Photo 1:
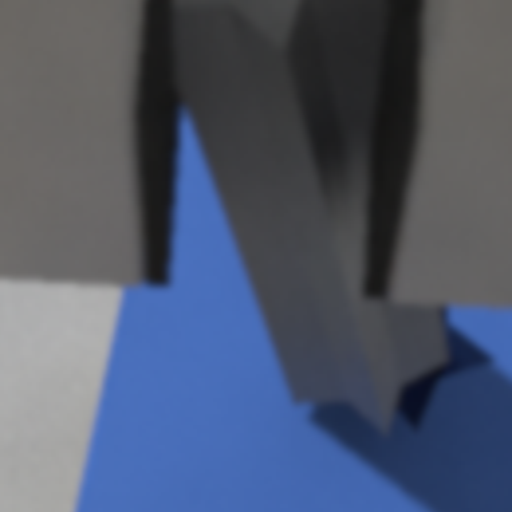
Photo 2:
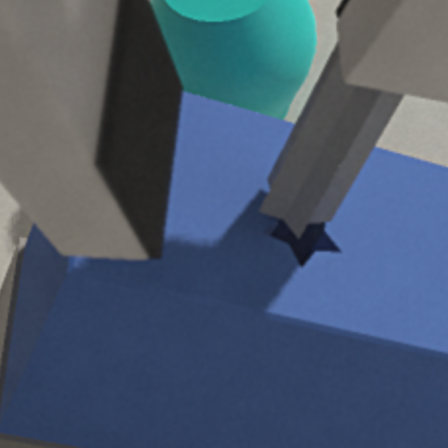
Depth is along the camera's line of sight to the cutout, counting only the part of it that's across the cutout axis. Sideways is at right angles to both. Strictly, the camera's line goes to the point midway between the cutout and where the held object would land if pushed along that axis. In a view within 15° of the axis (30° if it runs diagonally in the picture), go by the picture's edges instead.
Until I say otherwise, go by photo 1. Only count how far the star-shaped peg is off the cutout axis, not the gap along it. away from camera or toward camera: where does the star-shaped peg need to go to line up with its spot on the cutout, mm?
away from camera, 1.9 mm
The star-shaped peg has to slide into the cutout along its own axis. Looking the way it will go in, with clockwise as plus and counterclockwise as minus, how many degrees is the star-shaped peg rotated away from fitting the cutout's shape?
-7.5°
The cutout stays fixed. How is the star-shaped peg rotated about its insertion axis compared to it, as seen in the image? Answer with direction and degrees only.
counterclockwise 7.5 degrees
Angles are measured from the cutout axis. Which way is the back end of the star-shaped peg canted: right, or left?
It's canted left.
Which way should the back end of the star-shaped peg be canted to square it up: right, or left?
It should be canted right.
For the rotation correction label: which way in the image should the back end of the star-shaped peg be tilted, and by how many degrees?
Right, 5.3°
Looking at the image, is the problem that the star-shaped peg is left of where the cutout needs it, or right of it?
It's left of it.
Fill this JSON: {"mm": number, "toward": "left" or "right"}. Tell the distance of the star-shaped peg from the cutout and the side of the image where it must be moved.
{"mm": 2.8, "toward": "right"}
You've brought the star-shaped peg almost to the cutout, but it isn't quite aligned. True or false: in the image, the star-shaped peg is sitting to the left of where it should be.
True
